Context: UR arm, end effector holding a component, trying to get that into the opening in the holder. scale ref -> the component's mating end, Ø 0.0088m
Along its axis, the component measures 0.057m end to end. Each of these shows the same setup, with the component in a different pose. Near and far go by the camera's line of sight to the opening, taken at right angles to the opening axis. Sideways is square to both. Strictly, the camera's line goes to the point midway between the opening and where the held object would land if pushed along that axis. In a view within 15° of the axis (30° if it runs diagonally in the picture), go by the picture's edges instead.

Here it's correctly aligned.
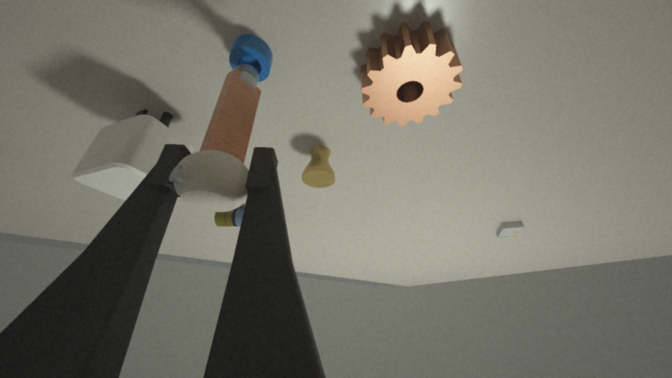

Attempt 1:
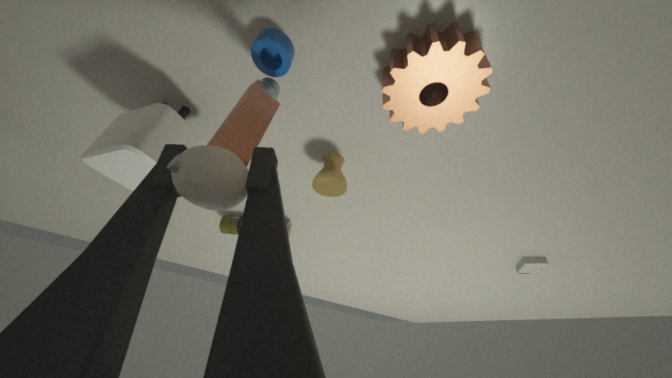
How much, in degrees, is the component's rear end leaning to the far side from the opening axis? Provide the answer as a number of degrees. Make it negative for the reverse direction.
0
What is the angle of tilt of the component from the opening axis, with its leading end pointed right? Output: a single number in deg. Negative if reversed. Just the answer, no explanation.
4
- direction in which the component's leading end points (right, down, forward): [0.17, -0.79, 0.59]
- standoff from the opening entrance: 6.2 mm

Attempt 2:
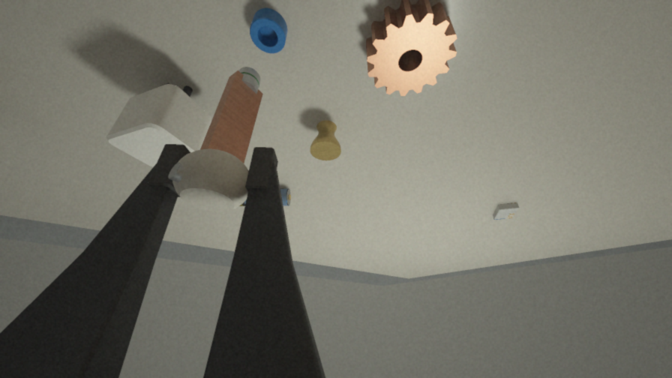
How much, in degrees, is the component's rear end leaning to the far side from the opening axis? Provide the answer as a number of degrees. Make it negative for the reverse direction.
-2
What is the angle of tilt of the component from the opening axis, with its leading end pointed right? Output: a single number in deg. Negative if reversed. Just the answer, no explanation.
1
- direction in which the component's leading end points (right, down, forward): [0.03, -0.86, 0.51]
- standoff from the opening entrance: 27.5 mm

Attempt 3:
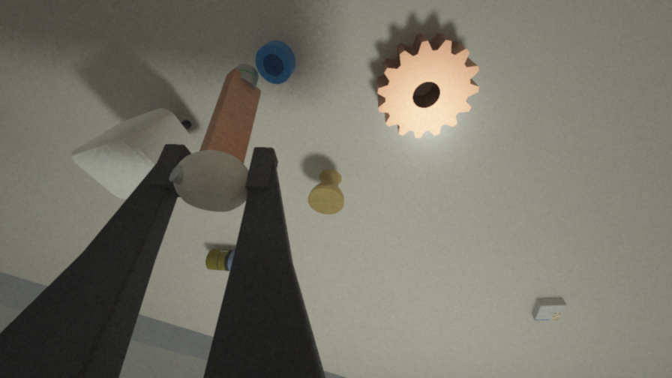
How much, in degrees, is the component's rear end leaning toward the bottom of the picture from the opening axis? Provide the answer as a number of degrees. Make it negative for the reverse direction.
20
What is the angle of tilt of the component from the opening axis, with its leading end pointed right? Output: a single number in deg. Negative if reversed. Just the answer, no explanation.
-5
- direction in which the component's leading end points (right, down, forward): [0.02, -0.88, 0.48]
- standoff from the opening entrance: 12.4 mm

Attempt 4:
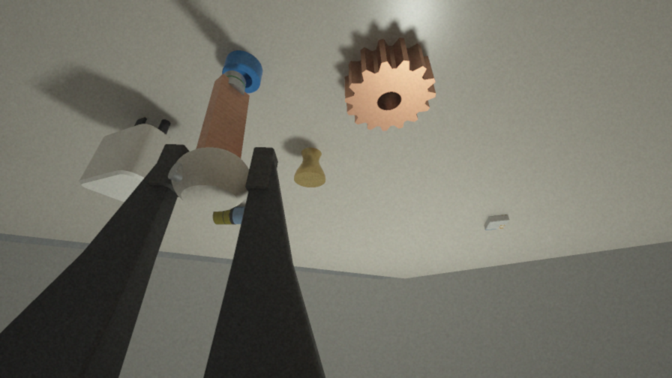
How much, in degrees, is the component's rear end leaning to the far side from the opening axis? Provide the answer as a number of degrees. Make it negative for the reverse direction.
-8
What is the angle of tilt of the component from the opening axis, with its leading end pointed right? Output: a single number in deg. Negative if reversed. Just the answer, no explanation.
-2
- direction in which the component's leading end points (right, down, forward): [-0.11, -0.83, 0.54]
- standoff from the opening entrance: 7.3 mm

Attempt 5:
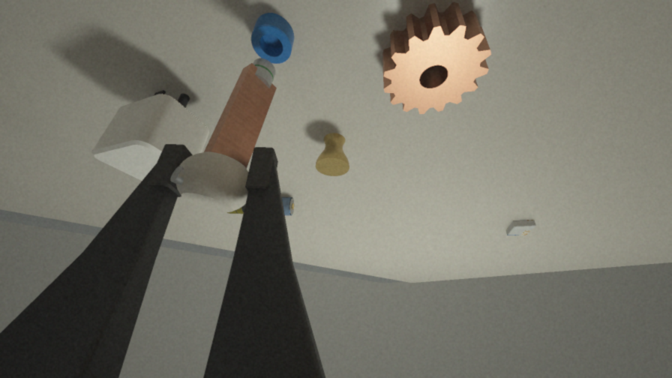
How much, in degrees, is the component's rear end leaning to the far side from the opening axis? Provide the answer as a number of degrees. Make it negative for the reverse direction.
6
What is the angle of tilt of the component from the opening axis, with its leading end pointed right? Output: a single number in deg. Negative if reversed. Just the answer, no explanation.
4
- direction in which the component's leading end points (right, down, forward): [0.17, -0.90, 0.41]
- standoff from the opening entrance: 11.0 mm

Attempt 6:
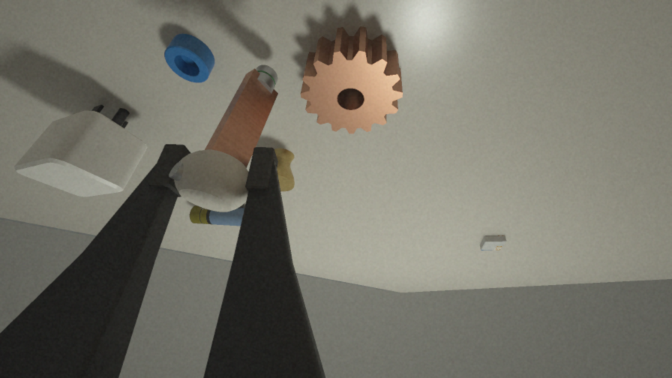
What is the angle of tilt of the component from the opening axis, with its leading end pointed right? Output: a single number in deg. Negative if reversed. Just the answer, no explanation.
4
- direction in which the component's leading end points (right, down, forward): [0.18, -0.86, 0.47]
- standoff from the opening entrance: 0.6 mm
